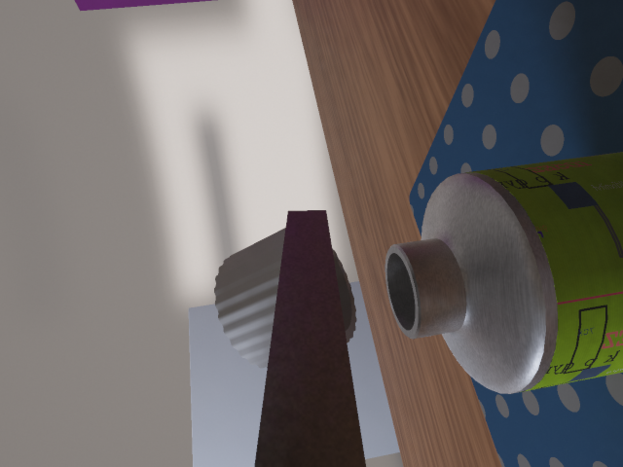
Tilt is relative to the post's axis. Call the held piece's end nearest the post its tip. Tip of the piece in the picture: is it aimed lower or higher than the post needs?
higher
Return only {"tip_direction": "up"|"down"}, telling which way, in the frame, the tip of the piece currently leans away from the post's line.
{"tip_direction": "up"}
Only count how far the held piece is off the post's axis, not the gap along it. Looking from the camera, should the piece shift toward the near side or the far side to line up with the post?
Far side
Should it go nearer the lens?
No
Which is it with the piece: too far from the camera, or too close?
Too close to the camera, 11.3 mm.
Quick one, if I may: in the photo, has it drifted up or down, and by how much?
Up, 6.8 mm
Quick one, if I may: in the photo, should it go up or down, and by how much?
Down, 6.8 mm
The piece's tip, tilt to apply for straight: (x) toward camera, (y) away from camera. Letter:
y
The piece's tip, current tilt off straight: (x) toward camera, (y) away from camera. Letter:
x
